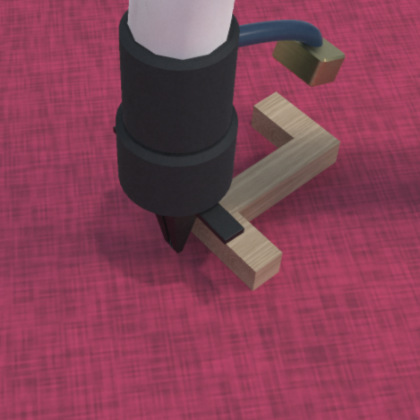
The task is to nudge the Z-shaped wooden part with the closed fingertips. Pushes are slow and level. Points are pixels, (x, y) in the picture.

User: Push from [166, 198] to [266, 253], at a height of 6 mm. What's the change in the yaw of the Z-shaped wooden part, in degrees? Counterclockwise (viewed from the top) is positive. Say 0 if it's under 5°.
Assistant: 38
